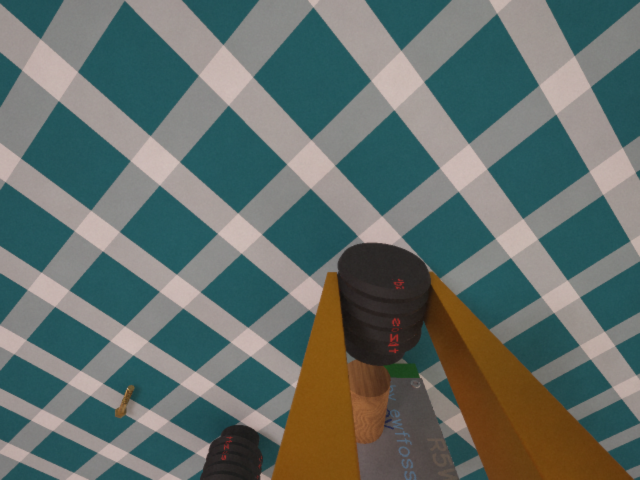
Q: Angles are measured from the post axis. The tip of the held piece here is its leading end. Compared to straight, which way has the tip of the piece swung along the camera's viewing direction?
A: Toward the camera

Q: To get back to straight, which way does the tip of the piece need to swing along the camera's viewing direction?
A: Away from the camera

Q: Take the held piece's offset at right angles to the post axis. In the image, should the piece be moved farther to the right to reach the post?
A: No

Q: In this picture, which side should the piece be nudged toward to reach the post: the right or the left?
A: It should be nudged toward the left.

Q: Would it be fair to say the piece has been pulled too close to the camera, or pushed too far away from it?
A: pushed
